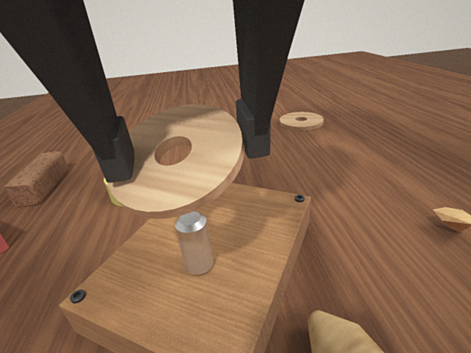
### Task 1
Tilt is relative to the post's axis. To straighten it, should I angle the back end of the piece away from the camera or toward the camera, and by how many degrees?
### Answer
Away from the camera, 18 degrees
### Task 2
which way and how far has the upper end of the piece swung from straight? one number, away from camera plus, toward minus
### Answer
-18°
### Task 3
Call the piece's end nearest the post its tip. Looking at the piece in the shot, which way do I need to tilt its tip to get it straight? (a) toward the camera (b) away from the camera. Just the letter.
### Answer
a
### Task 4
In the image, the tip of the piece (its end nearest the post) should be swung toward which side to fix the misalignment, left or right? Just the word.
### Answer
left
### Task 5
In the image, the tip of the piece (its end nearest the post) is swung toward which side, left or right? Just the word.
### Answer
right
